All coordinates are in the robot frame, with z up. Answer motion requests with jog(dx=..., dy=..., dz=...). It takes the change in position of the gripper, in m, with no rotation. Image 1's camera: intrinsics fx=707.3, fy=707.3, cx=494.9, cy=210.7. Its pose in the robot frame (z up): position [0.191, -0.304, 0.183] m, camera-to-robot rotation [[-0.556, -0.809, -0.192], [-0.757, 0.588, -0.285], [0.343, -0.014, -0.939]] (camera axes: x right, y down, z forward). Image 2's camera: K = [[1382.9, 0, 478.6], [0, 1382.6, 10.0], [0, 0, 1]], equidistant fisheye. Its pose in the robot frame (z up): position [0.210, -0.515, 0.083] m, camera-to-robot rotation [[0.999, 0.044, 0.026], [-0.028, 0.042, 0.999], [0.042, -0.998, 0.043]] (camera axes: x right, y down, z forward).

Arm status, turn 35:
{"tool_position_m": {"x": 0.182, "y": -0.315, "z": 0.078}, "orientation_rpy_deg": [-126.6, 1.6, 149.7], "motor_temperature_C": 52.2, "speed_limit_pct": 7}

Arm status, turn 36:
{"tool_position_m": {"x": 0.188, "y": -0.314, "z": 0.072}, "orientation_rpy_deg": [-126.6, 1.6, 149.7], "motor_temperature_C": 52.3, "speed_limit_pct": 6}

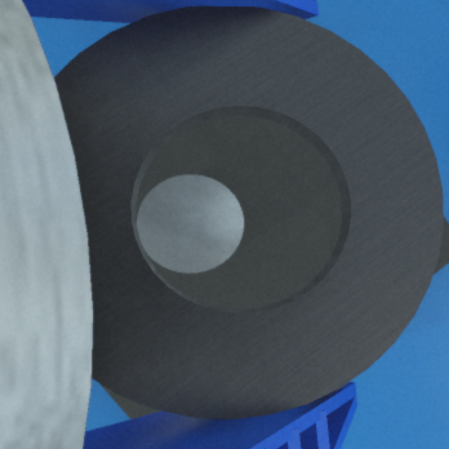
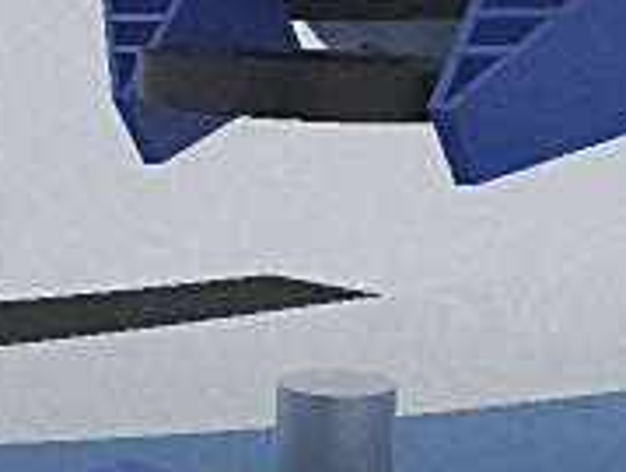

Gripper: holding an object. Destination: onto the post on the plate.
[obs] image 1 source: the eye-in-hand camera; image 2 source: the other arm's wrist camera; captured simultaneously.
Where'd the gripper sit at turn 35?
{"x": 0.182, "y": -0.315, "z": 0.078}

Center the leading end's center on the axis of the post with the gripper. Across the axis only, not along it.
jog(dx=0.004, dy=0.009, dz=0.000)

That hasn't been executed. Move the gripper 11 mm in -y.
jog(dx=0.000, dy=-0.011, dz=0.000)
